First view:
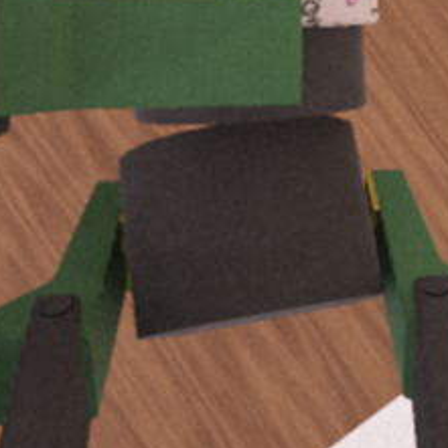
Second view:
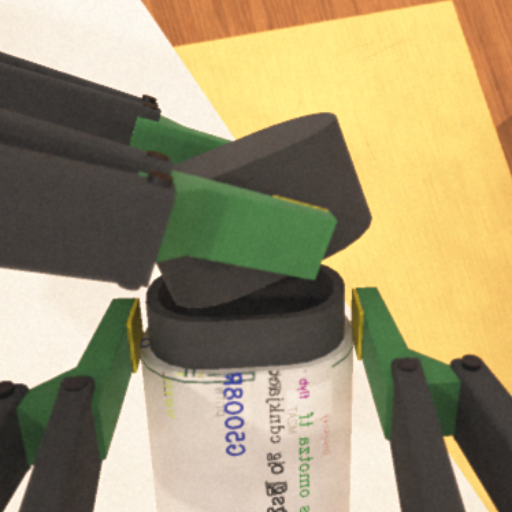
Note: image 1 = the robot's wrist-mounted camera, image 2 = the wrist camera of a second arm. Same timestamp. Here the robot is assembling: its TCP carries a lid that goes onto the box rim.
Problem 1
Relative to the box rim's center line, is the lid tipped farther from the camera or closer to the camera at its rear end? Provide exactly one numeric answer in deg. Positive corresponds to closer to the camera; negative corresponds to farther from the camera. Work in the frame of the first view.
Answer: +19

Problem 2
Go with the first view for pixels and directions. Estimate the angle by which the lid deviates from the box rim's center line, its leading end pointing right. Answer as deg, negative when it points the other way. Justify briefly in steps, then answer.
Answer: Leading end at [241, 156]
20 mm back along its center line: [256, 263]
If it were straight, that would be at [247, 261]
The difference has a component of 9.2 px right
At about 5.46 px/mm, that's 9.2 / 5.46 = 1.7 mm
Its rear end leans asin(1.7 / 20) = 5° that way, so its leading end points left
So: -5

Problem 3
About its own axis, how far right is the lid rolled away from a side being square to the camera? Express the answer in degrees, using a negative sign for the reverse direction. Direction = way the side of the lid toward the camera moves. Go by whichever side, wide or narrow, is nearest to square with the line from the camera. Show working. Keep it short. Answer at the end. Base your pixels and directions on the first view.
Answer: Across its leading end, its midline runs from [129, 174] to [350, 137]
Square to the camera, that would run from [128, 174] to [349, 138]
So it's rolled about 2° left
So: -2

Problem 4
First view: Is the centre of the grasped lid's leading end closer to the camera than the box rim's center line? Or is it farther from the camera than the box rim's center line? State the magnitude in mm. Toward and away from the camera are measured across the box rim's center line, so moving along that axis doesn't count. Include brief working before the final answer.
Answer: The first view: leading end at [241, 156], box rim at [244, 106]
The second view: leading end at [272, 252], box rim at [247, 286]
Let g be the gap along the axis, d the offset away from the first view's camera, and s the offset to the right in the first view
s ≈ -1.2 mm
In the first view it looks 9.3 mm out along the axis: 1.0 g - 0.09 d = 9.3
In the second view it looks 7.3 mm across the axis (right is positive): 0.99 d - 0.12 s = 7.3
Solving: g = 10.0 mm, d = 7.2 mm
So: Farther, 7.2 mm

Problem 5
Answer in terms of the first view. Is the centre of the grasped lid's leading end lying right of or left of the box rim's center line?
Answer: Left

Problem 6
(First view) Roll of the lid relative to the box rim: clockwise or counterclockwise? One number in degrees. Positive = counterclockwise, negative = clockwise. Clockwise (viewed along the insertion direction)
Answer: +10
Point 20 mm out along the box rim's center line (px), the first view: [251, 216]
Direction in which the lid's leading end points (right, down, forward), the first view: [-0.18, -0.94, 0.30]
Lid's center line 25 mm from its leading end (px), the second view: [237, 169]
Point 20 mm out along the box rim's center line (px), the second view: [244, 219]
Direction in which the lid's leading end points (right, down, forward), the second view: [0.34, 0.89, 0.30]
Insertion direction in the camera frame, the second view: [0.00, 0.95, 0.32]
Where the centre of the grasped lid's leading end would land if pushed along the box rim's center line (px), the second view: [273, 285]
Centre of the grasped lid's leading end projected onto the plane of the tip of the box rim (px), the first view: [237, 103]
